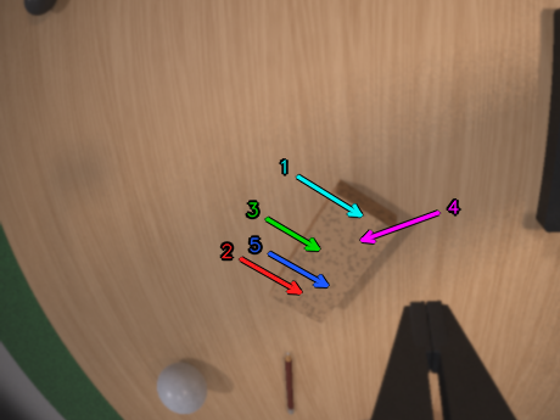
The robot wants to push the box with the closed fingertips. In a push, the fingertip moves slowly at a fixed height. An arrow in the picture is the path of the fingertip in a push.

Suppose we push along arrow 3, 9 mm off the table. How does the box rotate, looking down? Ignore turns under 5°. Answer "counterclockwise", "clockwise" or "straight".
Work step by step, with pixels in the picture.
The push goes from (267, 219) to (317, 248).
In the picture, it goes mostly right.
The center of mass is at (329, 257). Projected to the push's height, it's at (330, 253).
The push's line passes through the center of mass.
Pushing right, through the center of mass, slides it with almost no turn.
Answer: straight
